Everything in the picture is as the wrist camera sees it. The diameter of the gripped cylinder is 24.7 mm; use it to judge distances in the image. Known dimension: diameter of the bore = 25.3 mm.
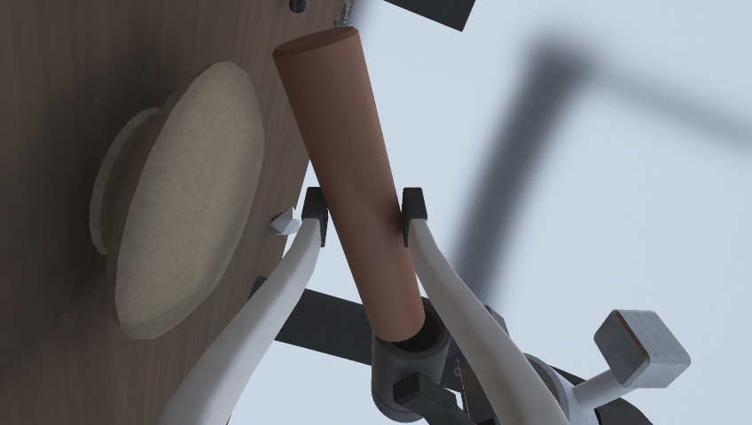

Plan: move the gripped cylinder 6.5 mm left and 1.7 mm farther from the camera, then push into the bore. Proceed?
Not yet. That move goes the wrong way. Swing the gripped cylinder's tail end 15° right, pivoting on its tip. Move the gripped cylinder 6.5 mm right and 1.7 mm farther from the camera. Then slide it straight in.
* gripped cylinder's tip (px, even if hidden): (398, 319)
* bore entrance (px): (412, 324)
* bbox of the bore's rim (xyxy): [384, 302, 440, 349]
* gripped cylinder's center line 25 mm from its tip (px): (386, 280)
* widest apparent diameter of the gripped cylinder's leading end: 50 px
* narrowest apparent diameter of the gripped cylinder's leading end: 39 px
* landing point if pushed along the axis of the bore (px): (397, 325)
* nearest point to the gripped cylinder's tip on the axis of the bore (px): (412, 318)
